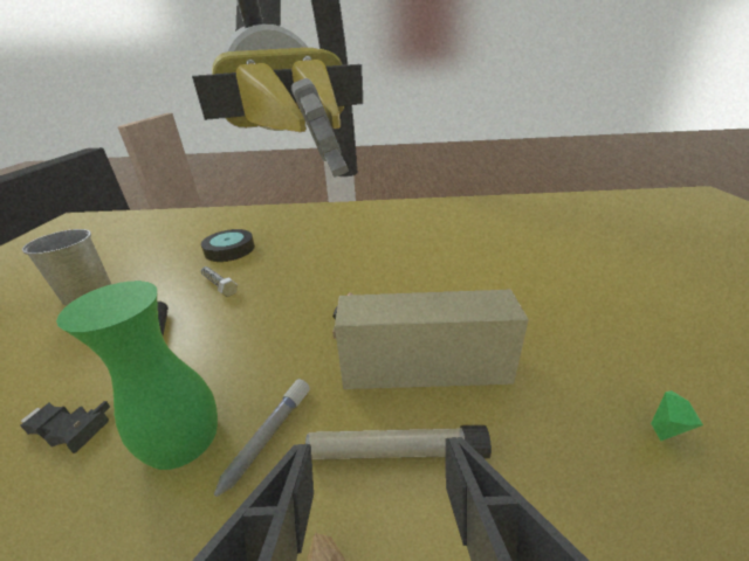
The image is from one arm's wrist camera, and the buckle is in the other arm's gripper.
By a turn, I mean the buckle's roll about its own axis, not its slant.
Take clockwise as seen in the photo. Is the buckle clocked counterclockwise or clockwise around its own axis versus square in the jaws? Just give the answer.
counterclockwise
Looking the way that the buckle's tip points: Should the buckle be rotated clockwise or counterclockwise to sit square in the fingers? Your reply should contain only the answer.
counterclockwise
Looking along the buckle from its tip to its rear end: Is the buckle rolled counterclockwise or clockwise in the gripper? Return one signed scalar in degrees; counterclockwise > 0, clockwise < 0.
+17
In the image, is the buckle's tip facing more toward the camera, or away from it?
toward
